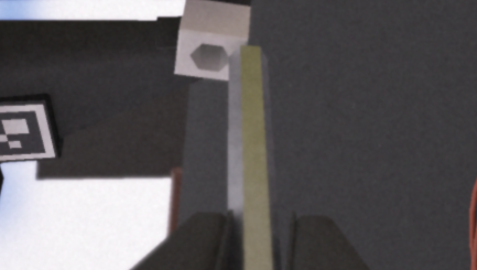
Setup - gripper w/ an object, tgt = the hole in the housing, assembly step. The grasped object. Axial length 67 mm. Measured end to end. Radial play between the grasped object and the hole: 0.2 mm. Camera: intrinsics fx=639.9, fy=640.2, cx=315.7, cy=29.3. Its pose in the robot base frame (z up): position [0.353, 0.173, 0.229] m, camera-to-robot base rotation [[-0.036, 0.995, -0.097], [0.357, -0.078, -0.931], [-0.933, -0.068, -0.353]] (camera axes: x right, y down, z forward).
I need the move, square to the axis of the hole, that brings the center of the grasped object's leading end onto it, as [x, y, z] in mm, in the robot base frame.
[0.6, -2.3, 5.9]
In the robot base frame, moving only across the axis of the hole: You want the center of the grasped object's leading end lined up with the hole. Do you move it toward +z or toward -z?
+z
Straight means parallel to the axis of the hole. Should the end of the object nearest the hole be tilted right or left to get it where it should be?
right
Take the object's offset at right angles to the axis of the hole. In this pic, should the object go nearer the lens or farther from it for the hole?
Farther
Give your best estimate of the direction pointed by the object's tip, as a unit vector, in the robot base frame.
[-0.71, -0.70, -0.13]
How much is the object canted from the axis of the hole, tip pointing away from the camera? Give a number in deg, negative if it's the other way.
1
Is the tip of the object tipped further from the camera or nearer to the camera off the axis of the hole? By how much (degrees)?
1 degree further
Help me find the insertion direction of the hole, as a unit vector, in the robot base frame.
[-0.71, -0.67, -0.19]
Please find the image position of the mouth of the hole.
[210, 58]
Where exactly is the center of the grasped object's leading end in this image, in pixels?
[247, 56]
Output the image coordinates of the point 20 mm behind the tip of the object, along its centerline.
[251, 150]
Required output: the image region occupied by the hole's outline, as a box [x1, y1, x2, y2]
[190, 43, 230, 71]
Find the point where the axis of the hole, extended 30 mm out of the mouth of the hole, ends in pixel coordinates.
[189, 211]
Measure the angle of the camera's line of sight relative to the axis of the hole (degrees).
43
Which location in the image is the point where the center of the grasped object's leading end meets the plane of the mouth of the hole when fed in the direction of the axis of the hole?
[248, 55]
